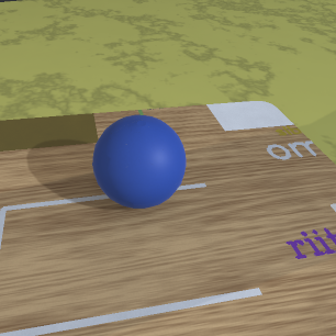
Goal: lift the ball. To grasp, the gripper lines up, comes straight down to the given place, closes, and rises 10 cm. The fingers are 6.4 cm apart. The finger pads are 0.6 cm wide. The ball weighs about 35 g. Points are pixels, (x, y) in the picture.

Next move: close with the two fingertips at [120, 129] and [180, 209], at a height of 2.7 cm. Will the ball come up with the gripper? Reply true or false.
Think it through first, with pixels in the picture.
Way in: clear.
The fingers overlap it by 2.1 cm from their tips.
Width at the pads: 4.7 cm
Once gripped, the pads press on it about 10° from head-on.
Weight: about 35 g
Center of mass: [139, 161], 0.1 cm horizontally from the middle of where it's gripped
The pads can hold that.
Answer: true
